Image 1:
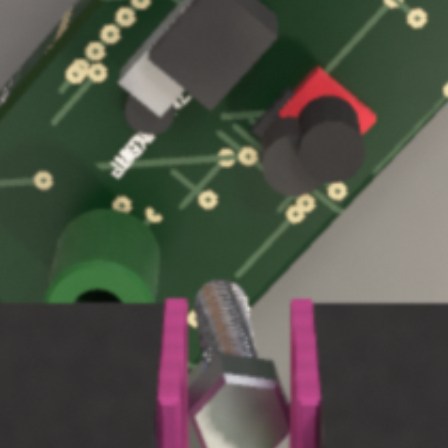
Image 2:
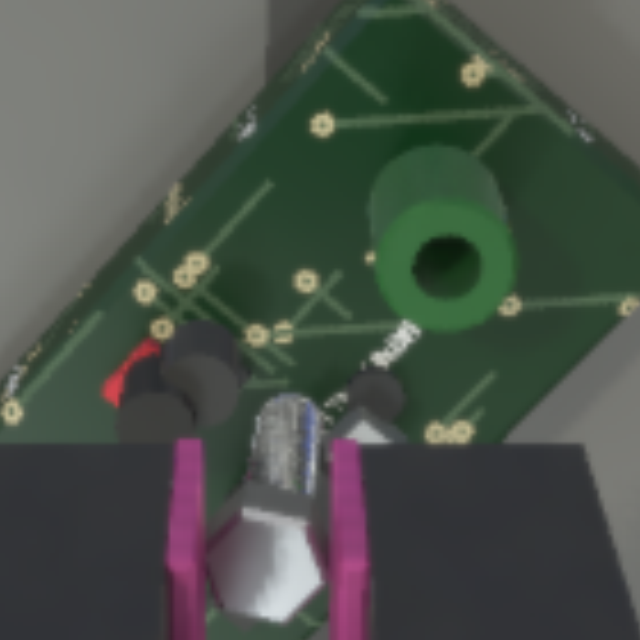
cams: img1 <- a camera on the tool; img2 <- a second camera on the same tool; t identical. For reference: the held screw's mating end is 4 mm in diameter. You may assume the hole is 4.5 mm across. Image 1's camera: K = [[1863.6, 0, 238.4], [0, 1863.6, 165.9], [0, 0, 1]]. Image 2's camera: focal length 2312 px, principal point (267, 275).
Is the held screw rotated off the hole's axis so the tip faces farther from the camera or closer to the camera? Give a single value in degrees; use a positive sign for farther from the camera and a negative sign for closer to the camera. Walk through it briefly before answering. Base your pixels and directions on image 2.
If it were straight, the held screw would be seen about 24° from end-on
It's seen about 24° from end-on
Its back end leans 24 - 24 = 0°
Answer: 0
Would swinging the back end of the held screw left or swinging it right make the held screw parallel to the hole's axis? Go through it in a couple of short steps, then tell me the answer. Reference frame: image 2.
Tip at (291, 423)
10 mm back along its center line: (277, 495)
If it were straight, that would be at (293, 495)
The difference has a component of 15.4 px left
At about 17.86 px/mm, that's 15.4 / 17.86 = 0.9 mm
Its back end leans asin(0.9 / 10) = 5° that way, so its tip points right
Answer: Right
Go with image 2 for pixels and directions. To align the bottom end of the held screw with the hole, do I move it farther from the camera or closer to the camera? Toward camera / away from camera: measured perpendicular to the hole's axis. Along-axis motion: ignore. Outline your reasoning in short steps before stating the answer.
Image 2: tip at (291, 423), hole at (447, 267)
Image 1: tip at (219, 302), hole at (98, 313)
Let g be the gap along the axis, d the offset away from image 2's camera, and s the offset to the right in image 2
s ≈ -10.6 mm
In image 2 it looks 7.2 mm out along the axis: 0.35 g + 0.93 d + 0.1 s = 7.2
In image 1 it looks -2.3 mm out along the axis: 0.42 g - 0.87 d + 0.27 s = -2.3
Solving: g = 11.1 mm, d = 4.7 mm
Answer: Closer
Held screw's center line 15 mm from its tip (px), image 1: (237, 394)
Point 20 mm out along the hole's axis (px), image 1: (78, 431)
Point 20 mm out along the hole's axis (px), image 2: (473, 390)
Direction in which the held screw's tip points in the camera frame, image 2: [0.09, -0.34, 0.94]
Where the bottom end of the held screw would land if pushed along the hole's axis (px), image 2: (289, 354)
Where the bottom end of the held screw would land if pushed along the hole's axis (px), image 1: (221, 246)
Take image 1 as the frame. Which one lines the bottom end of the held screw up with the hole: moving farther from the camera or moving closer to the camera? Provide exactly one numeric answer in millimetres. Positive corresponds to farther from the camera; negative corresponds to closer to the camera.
+7.0
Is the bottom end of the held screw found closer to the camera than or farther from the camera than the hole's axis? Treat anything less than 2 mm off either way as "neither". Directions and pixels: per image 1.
Closer
